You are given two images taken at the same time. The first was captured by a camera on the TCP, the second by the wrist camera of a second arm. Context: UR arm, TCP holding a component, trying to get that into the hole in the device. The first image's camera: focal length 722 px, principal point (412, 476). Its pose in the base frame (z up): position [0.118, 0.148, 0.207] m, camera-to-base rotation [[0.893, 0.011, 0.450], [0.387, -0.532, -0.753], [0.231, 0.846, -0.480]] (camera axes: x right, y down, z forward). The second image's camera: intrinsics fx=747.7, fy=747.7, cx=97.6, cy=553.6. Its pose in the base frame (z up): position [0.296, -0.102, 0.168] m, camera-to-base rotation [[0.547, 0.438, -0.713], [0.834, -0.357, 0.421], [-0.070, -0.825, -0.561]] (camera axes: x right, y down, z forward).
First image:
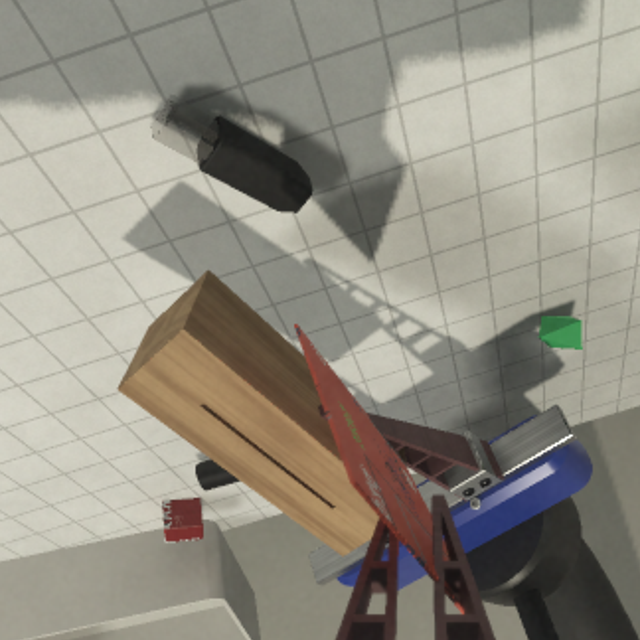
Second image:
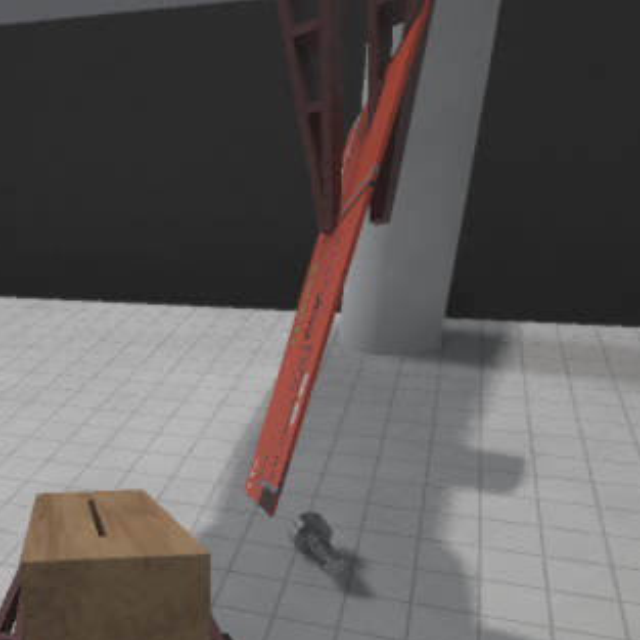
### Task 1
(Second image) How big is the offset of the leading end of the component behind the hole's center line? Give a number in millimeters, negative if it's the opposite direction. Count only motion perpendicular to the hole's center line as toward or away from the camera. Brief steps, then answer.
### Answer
The second image: tip at (256, 502), hole at (95, 515)
The first image: tip at (352, 397), hole at (272, 459)
Let g be the gap along the axis, d the offset away from the second image's camera, and s the offset to the right in the second image
s ≈ 34.3 mm
In the second image it looks 1.6 mm out along the axis: 0.99 g + 0.14 d - 0.02 s = 1.6
In the first image it looks 18.9 mm across the axis (right is positive): -0.73 d + 0.68 s = 18.9
Solving: g = 1.5 mm, d = 6.1 mm
Final answer: 6.1
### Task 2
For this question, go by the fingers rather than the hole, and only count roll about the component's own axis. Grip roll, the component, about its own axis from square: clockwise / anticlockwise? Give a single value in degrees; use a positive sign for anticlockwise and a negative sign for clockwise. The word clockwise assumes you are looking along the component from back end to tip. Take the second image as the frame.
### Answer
32
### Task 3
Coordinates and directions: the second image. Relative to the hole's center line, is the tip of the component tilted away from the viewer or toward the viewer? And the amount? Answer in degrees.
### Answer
2° toward
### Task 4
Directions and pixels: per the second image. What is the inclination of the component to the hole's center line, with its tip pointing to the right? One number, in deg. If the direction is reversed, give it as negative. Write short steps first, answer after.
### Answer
Tip at (256, 502)
50 mm back along its center line: (326, 265)
If it were straight, that would be at (257, 257)
The difference has a component of 70.5 px to the right
At about 5.03 px/mm, that's 70.5 / 5.03 = 14.0 mm
Its back end leans asin(14.0 / 50) = 16° that way, so its tip points to the left
Final answer: -16
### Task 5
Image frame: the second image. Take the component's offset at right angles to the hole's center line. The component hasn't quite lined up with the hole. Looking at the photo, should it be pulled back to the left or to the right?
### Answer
It should be pulled back to the left.
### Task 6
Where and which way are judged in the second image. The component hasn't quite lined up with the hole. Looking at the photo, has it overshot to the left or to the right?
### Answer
It has overshot to the right.
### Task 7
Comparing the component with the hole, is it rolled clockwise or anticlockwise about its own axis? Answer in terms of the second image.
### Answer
clockwise
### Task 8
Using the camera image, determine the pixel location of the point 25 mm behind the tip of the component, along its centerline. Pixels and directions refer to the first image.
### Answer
(369, 435)
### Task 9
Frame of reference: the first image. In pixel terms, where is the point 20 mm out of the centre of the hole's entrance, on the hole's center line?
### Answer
(263, 503)
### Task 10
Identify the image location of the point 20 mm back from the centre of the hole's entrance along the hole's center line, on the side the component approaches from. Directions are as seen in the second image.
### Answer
(92, 419)
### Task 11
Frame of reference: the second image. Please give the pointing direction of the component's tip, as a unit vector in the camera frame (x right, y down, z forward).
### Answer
[-0.25, 0.95, 0.18]
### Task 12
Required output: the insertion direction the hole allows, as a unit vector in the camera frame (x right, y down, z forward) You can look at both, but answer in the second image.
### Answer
[0.03, 0.98, 0.19]
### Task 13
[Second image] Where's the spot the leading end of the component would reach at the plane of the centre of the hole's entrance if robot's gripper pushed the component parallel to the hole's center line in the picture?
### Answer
(256, 507)
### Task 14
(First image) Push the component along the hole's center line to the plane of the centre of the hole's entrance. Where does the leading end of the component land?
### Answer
(352, 395)
